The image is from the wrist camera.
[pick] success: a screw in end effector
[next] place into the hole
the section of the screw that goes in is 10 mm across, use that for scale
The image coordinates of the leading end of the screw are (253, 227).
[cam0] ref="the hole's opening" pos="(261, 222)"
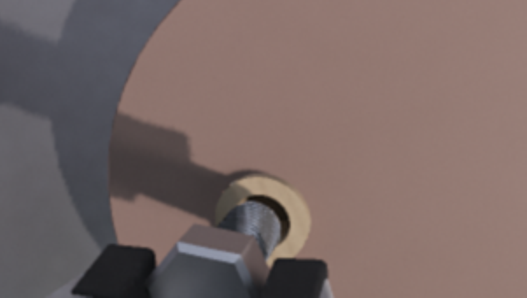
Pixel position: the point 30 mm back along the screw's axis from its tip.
(209, 291)
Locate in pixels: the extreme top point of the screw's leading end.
(252, 201)
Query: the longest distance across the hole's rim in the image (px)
59 px
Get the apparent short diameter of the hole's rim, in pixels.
53 px
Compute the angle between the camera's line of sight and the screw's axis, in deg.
22 degrees
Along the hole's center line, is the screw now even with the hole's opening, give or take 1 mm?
No
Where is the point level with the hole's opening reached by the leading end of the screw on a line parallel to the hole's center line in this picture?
(259, 218)
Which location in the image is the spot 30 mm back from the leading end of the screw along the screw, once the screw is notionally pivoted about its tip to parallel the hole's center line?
(211, 291)
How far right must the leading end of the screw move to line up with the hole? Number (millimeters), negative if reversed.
0.3
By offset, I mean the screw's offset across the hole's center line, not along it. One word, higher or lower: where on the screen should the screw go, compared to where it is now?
lower
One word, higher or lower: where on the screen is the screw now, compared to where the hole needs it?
higher
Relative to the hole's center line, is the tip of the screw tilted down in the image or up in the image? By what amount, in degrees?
0 degrees
